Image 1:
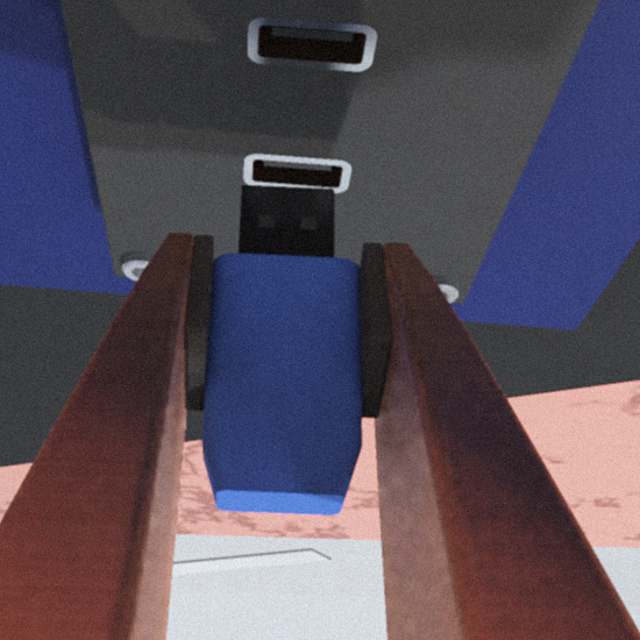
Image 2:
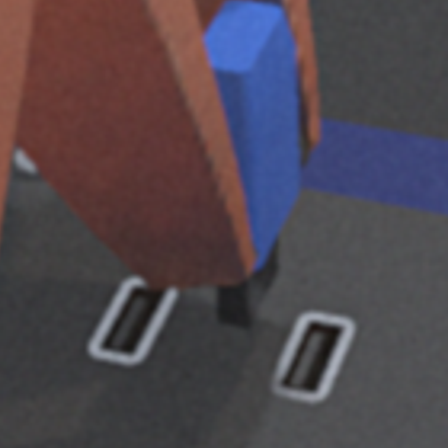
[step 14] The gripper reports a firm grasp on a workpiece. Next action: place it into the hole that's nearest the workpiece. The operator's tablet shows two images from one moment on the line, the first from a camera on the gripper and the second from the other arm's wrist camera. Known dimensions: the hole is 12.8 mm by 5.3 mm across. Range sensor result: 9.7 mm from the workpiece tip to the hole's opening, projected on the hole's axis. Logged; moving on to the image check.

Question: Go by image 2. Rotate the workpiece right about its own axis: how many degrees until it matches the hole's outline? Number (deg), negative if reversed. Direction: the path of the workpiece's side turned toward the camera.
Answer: 0
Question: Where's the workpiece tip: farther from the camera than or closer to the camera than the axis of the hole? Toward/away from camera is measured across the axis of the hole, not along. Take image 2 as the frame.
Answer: farther
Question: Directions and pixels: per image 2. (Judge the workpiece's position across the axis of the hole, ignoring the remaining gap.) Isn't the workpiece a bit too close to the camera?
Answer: No
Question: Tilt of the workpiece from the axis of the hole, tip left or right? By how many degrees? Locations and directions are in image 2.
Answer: 1° left
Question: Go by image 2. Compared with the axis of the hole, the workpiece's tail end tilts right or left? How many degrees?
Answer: 1° right
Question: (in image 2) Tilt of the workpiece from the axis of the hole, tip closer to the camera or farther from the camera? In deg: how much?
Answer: 2° closer
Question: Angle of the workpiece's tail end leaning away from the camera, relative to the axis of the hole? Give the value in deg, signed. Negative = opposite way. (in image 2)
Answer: 2
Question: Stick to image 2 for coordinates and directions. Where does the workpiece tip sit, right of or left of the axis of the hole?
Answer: left
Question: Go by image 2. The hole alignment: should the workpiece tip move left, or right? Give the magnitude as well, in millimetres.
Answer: 8 mm right
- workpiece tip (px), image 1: (287, 195)
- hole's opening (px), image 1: (296, 173)
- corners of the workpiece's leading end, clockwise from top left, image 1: (241, 183), (334, 187), (331, 207), (241, 203)
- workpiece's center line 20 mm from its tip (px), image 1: (283, 330)
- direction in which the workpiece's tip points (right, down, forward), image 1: [0.03, -0.89, 0.46]
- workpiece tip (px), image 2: (248, 297)
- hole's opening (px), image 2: (312, 356)
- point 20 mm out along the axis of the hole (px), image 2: (307, 241)
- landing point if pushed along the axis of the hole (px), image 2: (252, 351)
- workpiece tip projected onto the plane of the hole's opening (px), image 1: (291, 137)
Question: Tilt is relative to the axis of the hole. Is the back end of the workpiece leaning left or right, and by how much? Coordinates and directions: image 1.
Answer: Right, 2°
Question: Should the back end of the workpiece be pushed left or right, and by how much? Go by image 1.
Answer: Left, 2°
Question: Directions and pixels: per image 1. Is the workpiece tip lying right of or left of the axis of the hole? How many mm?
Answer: 1 mm left
